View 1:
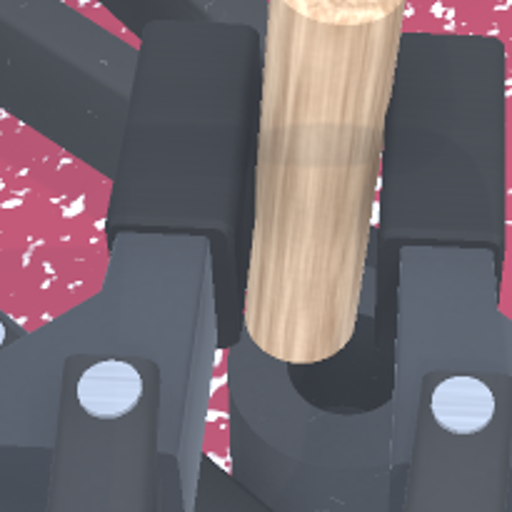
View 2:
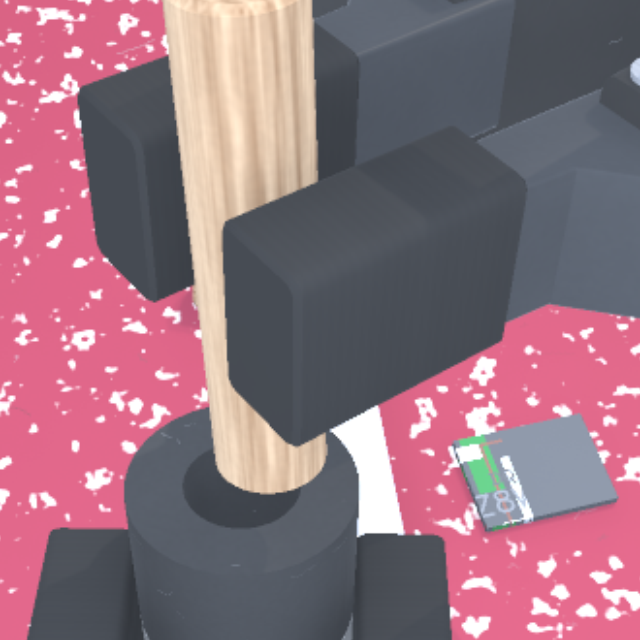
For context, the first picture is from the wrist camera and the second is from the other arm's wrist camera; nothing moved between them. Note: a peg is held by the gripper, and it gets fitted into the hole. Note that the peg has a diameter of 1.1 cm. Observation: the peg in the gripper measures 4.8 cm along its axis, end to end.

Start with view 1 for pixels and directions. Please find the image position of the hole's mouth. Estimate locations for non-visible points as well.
[347, 362]
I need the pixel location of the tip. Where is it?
[299, 319]
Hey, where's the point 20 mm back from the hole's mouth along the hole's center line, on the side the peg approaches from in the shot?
[353, 245]
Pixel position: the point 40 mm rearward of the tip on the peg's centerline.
[332, 42]
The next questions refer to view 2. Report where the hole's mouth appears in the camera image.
[242, 484]
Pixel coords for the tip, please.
[271, 458]
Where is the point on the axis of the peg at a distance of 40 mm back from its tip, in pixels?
[243, 81]
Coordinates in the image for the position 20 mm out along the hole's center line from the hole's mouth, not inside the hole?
[235, 337]
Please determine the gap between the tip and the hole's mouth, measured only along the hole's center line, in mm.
8 mm
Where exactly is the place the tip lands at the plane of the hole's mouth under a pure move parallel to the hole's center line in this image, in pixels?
[272, 511]
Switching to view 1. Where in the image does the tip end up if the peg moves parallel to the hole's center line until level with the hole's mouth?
[299, 362]
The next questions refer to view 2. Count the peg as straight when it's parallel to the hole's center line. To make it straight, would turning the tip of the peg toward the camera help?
No
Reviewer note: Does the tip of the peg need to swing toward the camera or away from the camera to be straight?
The tip needs to swing 2° away from the camera.
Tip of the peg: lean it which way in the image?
Left
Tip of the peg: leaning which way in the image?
Right
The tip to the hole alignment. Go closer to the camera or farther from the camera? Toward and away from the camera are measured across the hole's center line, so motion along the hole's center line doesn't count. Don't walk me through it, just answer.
Farther
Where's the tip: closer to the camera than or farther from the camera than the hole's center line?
Closer
